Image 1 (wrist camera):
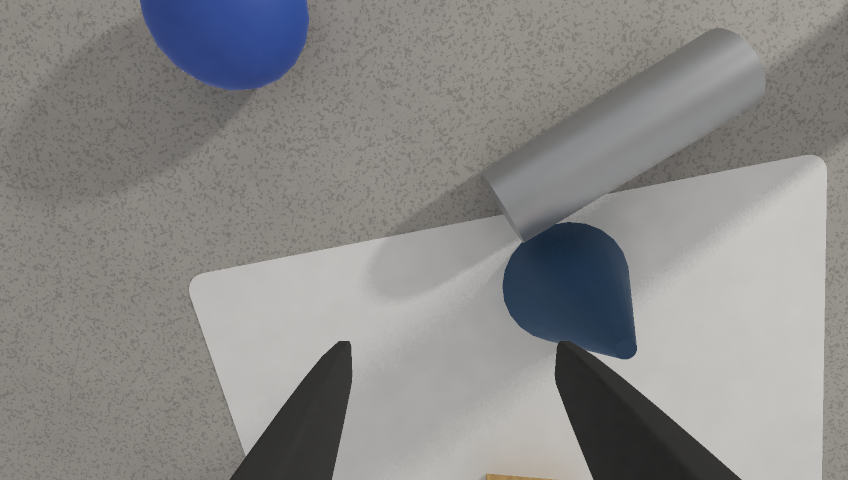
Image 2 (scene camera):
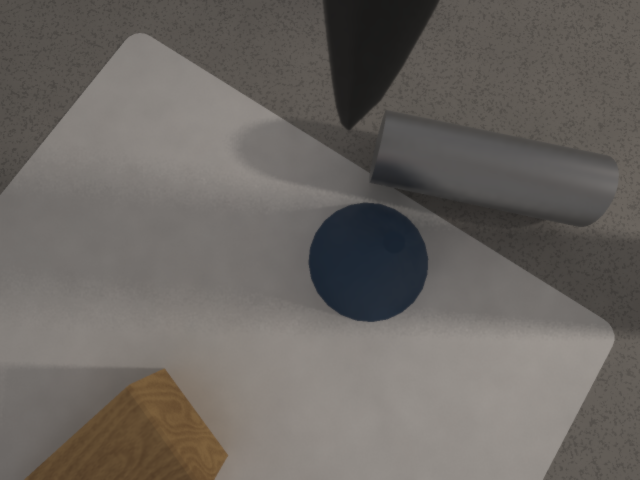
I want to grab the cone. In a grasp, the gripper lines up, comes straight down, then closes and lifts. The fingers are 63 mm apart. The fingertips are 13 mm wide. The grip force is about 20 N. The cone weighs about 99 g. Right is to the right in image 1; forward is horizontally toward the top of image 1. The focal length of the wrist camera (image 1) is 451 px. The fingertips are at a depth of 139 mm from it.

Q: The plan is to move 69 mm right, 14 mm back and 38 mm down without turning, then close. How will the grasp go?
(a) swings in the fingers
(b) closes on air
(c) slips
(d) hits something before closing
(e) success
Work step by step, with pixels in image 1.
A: Open fingertips: (540, 343) and (698, 344)
Their height above the table: 71 mm
Way in: clear.
The fingers overlap it by 4 mm from their tips.
Width at the pads: 11 mm
Once gripped, the pads press on it about 20° from head-on.
Weight: about 99 g
Center of mass: (578, 298), 0 mm horizontally from the middle of where it's gripped
The pads can hold that.
Answer: e
